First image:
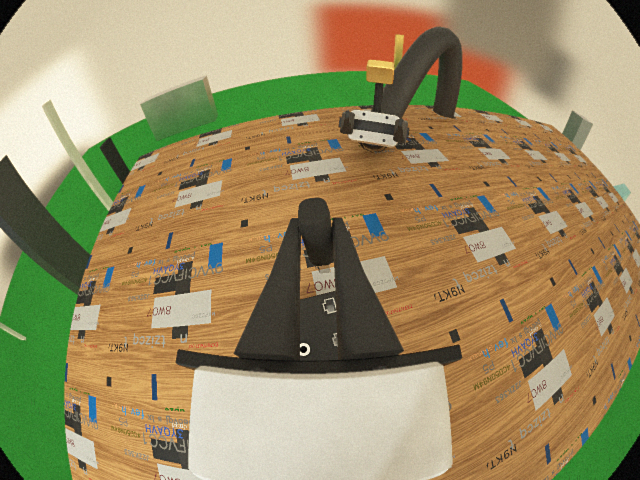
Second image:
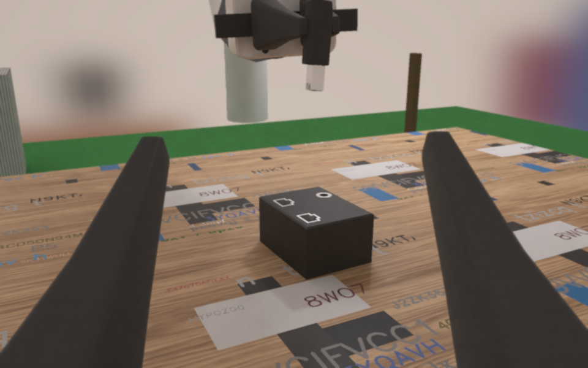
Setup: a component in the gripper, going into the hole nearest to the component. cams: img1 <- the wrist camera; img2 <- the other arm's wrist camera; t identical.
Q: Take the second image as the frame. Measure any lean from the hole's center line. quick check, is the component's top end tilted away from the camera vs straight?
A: yes

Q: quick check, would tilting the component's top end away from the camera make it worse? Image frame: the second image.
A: yes

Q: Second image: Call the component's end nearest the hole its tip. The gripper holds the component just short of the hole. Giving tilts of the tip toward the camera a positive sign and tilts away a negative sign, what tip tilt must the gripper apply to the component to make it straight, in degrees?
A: -4°

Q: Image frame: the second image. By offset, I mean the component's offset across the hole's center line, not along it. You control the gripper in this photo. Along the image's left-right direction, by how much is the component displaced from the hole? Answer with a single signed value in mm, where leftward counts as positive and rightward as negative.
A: -2.1 mm

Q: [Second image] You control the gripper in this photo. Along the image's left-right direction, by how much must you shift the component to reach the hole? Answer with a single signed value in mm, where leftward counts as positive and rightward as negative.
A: +2.1 mm

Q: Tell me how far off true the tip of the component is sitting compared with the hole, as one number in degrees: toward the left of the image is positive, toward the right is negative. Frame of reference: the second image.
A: 3°

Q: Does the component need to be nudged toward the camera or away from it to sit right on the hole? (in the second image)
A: Toward it

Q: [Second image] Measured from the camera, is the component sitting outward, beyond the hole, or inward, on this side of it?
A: Outward
